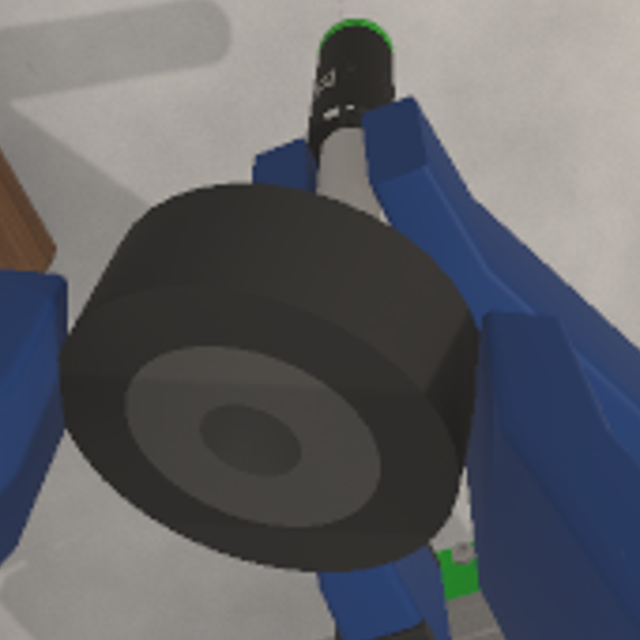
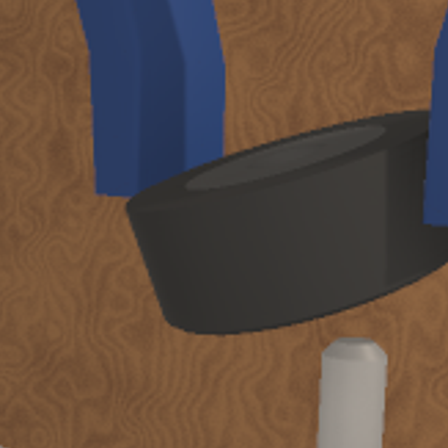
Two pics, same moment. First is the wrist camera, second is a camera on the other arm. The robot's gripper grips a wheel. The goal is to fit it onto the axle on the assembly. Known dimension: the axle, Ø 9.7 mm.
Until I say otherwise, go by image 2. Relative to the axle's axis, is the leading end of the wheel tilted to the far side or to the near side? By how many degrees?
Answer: Far side, 10 degrees
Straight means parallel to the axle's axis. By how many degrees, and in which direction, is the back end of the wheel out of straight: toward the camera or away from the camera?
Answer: 10°, toward the camera
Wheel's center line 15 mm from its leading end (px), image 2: (290, 172)
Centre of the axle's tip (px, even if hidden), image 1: (343, 283)
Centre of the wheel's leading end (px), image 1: (292, 328)
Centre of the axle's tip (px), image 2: (355, 340)
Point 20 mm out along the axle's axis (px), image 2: (363, 205)
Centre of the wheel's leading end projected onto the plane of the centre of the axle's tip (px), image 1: (297, 289)
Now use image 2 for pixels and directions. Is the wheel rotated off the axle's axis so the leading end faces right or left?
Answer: Right
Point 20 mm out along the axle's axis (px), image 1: (339, 366)
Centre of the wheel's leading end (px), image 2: (319, 270)
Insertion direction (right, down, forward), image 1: [0.06, -0.31, 0.95]
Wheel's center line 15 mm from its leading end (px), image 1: (256, 423)
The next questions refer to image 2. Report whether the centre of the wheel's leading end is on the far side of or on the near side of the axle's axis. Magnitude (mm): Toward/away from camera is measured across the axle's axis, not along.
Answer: Far side, 1.9 mm
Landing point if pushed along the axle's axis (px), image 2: (316, 336)
